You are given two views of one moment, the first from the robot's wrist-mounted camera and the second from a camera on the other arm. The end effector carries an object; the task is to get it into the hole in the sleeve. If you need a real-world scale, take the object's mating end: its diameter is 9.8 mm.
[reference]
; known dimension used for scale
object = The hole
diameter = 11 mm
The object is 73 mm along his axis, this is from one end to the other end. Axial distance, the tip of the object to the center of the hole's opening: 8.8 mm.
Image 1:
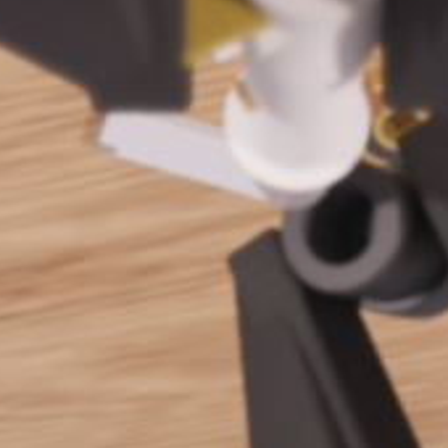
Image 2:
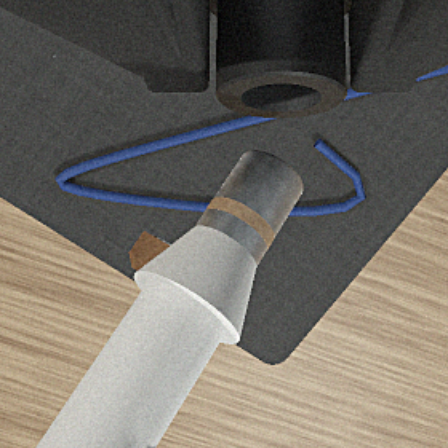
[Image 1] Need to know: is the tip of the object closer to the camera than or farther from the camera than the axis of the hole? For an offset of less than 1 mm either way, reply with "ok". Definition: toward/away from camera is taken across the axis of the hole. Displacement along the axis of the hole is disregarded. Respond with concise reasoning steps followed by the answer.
Image 1: tip at (291, 170), hole at (338, 224)
Image 2: tip at (273, 171), hole at (281, 98)
Let g be the gap along the axis, d the offset away from image 1's camera, and s the offset downward in image 1
s ≈ -4.7 mm
In image 1 it looks 7.5 mm out along the axis: 0.5 g + 0.86 d + 0.02 s = 7.5
In image 2 it looks 10.2 mm out along the axis: 0.94 g + 0.26 d - 0.23 s = 10.2
Solving: g = 8.6 mm, d = 3.8 mm
Final answer: farther
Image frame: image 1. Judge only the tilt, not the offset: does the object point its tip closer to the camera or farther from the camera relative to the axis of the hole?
farther
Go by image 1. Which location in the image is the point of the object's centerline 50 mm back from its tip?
(305, 35)
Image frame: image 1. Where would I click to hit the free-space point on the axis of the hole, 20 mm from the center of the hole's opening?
(255, 200)
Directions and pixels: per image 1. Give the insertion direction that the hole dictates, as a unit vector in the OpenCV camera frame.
[0.54, 0.15, 0.83]
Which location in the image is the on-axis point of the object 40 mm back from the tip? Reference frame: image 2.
(108, 428)
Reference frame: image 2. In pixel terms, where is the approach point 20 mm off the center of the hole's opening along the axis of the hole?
(282, 243)
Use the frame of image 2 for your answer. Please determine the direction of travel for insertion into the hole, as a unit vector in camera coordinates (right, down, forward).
[0.00, -0.95, 0.32]
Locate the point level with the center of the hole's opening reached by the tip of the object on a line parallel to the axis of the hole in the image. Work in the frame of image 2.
(273, 112)
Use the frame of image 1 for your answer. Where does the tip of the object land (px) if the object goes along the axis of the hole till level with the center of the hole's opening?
(325, 181)
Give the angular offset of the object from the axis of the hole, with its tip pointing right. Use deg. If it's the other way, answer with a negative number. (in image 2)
30
